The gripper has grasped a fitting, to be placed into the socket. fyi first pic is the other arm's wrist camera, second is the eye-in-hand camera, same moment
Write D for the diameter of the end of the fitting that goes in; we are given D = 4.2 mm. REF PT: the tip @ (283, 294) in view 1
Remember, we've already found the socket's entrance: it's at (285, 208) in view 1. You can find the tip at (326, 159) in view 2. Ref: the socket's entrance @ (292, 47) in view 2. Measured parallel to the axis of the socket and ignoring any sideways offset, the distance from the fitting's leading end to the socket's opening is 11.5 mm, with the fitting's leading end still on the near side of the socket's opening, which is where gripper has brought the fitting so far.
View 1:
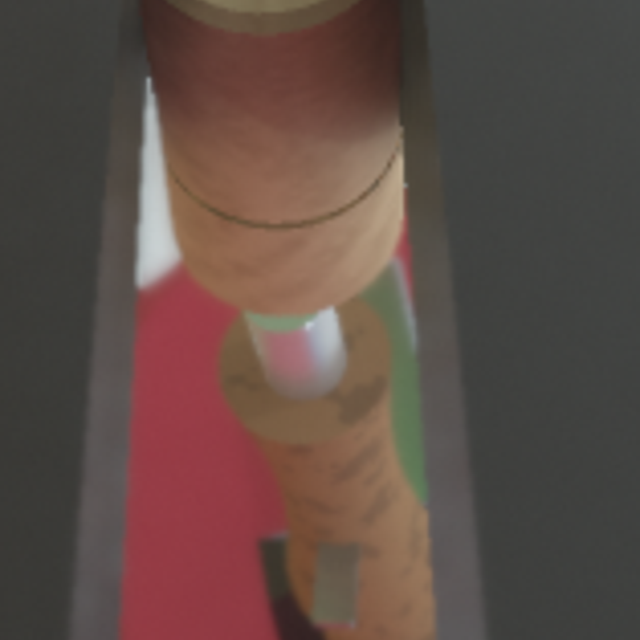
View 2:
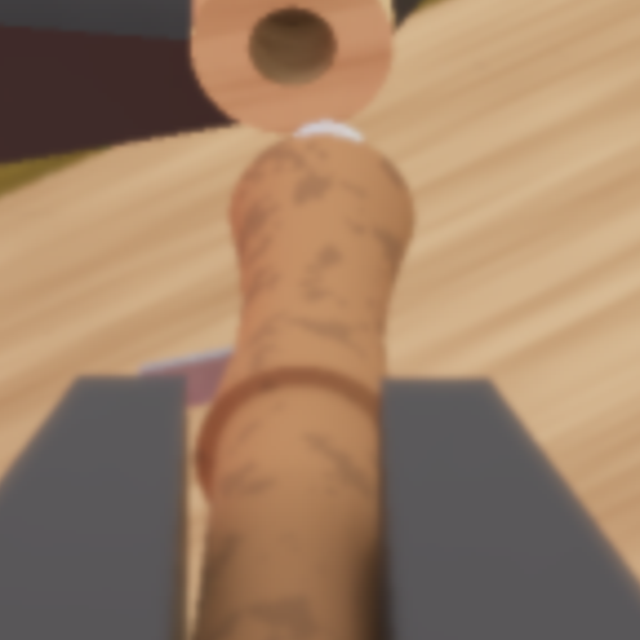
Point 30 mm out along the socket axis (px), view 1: (305, 486)
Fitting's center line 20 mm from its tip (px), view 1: (339, 475)
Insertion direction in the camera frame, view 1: [-0.05, -0.63, -0.78]
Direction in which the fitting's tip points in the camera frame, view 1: [-0.17, -0.64, -0.75]
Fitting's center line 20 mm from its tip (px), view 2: (311, 340)
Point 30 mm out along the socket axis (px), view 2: (290, 360)
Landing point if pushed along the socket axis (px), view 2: (325, 50)
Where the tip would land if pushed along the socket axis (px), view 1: (275, 176)

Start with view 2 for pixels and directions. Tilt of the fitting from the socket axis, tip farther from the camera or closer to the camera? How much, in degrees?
6° farther

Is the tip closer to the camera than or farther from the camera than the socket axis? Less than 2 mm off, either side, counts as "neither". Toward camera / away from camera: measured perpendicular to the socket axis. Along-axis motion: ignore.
neither

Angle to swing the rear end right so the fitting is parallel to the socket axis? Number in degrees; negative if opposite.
2

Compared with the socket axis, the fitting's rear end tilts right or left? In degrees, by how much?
2° left

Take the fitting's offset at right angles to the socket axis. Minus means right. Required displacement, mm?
1.7 mm

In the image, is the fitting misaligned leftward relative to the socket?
No
